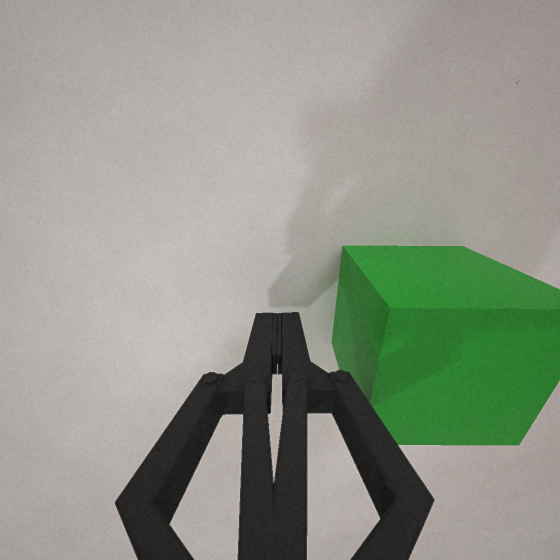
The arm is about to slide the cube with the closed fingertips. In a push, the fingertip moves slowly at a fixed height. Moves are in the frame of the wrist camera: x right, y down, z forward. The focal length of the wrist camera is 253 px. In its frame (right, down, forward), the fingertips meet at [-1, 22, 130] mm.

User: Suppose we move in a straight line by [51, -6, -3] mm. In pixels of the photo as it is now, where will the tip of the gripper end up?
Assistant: [379, 310]

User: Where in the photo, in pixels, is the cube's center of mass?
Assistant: [418, 332]

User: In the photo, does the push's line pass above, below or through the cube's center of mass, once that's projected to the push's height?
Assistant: Through it

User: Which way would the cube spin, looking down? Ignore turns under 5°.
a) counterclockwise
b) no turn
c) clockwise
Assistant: b

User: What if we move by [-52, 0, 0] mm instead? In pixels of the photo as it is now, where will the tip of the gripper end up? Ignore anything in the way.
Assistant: [177, 321]

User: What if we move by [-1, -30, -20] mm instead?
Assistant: [274, 261]
